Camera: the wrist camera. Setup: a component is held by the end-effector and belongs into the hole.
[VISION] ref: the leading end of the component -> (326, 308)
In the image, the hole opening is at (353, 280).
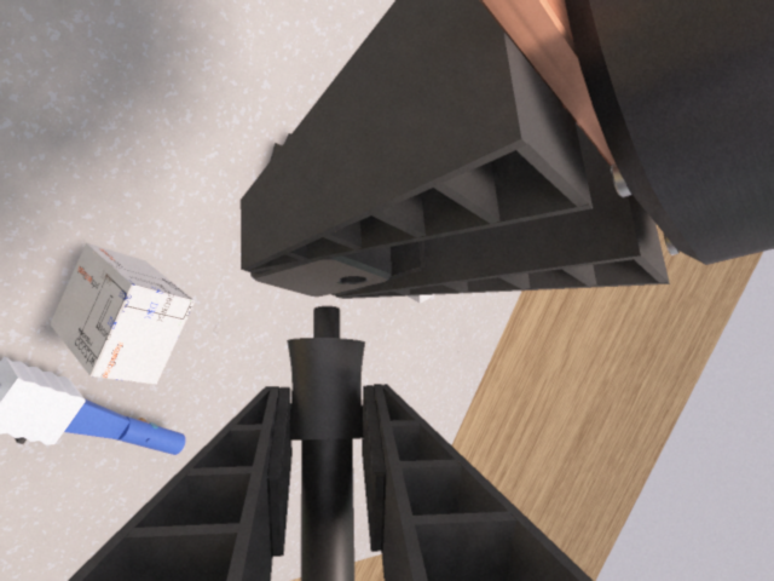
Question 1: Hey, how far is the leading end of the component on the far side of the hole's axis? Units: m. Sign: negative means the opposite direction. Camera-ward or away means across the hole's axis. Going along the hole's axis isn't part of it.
-0.009
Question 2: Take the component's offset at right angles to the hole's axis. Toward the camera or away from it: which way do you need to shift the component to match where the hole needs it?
Away
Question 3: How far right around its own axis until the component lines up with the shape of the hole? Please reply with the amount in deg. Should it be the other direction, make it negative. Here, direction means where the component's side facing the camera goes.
34
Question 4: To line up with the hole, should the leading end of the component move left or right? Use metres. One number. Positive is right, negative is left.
0.006
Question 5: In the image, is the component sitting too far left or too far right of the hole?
Left
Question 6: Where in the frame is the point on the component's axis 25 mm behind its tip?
(327, 425)
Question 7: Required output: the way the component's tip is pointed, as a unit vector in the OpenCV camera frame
[-0.03, -0.97, 0.26]
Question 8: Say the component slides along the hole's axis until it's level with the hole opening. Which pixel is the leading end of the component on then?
(326, 269)
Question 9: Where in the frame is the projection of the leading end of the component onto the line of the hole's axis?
(354, 317)
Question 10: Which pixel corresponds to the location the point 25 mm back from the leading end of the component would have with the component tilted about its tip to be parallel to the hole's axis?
(327, 425)
